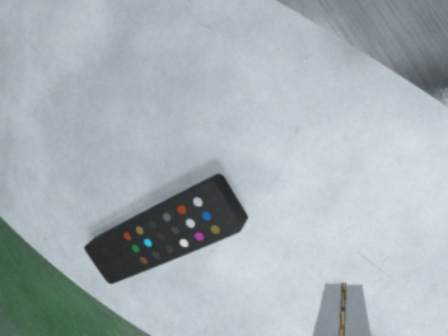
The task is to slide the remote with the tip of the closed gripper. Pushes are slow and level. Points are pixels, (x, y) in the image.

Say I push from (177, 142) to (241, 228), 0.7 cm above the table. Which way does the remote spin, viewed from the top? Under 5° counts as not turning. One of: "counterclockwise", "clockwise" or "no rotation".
clockwise
